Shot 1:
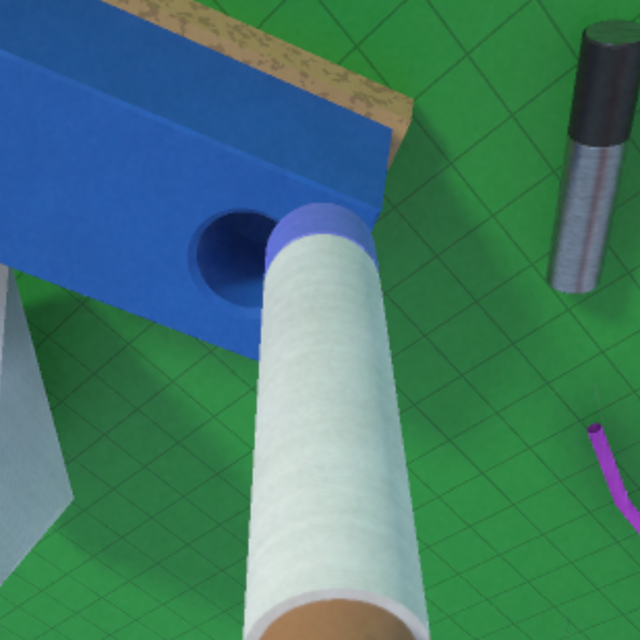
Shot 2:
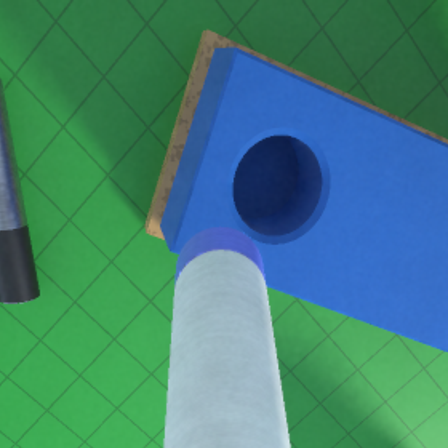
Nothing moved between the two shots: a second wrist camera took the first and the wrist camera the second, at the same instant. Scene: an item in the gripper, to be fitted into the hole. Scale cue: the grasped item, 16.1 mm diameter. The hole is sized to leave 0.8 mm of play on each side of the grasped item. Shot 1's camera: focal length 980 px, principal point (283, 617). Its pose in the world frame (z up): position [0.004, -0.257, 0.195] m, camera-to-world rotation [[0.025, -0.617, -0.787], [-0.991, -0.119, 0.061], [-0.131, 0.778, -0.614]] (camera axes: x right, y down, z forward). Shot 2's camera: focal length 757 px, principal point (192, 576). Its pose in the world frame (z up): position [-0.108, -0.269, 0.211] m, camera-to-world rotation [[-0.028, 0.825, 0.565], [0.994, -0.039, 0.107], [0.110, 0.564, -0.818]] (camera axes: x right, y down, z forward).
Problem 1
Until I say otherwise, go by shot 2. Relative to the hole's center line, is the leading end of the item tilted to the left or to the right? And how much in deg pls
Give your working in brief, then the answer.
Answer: Leading end at (219, 270)
50 mm back along its center line: (225, 412)
If it were straight, that would be at (272, 359)
The difference has a component of 44.2 px to the left
At about 7.4 px/mm, that's 44.2 / 7.4 = 6.0 mm
Its tail end leans asin(6.0 / 50) = 7° that way, so its leading end points to the right
Answer: right, 7 degrees

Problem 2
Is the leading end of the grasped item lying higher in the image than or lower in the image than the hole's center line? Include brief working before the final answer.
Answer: Leading end at (219, 270), hole at (278, 188)
Gap along the axis ≈ 14.2 mm
Pushed straight in, it lands at (209, 253)
Its miss has a component of 64.1 px toward the bottom of the picture
Scale that way ≈ 5.54 px/mm
Offset = 64.1 / 5.54 = 11.6 mm
Answer: lower

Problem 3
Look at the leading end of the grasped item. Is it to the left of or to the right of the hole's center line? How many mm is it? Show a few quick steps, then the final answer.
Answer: Leading end at (219, 270), hole at (278, 188)
Gap along the axis ≈ 14.2 mm
Pushed straight in, it lands at (209, 253)
Its miss has a component of 67.2 px to the left
Scale that way ≈ 5.03 px/mm
Offset = 67.2 / 5.03 = 13.4 mm
Answer: left, 13.4 mm

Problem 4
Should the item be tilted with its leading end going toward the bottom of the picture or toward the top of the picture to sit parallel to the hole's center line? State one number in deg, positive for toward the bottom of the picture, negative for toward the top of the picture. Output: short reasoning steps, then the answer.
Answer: Leading end at (219, 270)
50 mm back along its center line: (225, 412)
If it were straight, that would be at (272, 359)
The difference has a component of 53.7 px toward the bottom of the picture
At about 7.23 px/mm, that's 53.7 / 7.23 = 7.4 mm
Its tail end leans asin(7.4 / 50) = 9° that way, so its leading end points toward the top of the picture
Answer: +9
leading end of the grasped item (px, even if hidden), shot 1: (320, 256)
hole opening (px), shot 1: (247, 266)
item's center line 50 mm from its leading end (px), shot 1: (328, 446)
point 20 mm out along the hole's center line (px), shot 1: (227, 339)
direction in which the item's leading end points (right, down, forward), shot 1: [0.01, -0.68, 0.73]
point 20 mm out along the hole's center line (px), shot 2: (302, 205)
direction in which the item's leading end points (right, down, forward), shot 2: [0.01, -0.68, 0.73]
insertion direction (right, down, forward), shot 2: [-0.11, -0.56, 0.82]
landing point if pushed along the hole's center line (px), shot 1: (330, 205)

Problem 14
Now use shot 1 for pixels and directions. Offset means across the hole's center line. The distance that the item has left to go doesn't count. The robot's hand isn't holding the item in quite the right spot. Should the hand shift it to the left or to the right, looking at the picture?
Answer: It should shift it to the left.

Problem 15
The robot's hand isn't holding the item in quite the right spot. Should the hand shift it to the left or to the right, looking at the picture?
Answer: It should shift it to the left.
